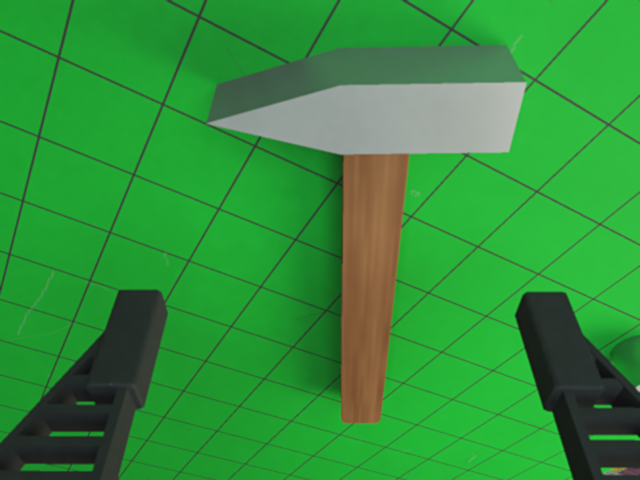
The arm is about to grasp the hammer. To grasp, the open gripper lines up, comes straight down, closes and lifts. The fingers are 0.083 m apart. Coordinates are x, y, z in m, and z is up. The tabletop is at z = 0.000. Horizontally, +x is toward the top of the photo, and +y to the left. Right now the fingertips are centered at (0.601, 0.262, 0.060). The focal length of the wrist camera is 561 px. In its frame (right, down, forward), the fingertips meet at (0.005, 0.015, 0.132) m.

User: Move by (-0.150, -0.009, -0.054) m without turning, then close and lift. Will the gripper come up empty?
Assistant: Yes
